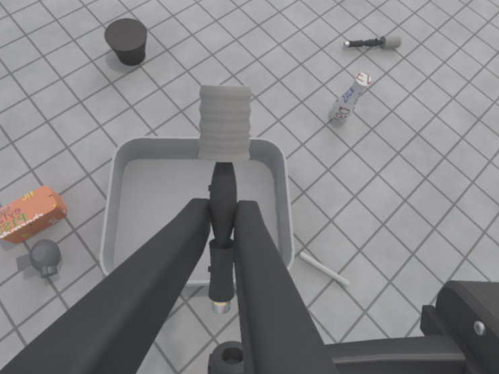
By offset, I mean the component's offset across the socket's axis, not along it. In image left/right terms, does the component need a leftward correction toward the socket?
No
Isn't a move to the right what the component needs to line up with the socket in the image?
Yes
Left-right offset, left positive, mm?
5 mm
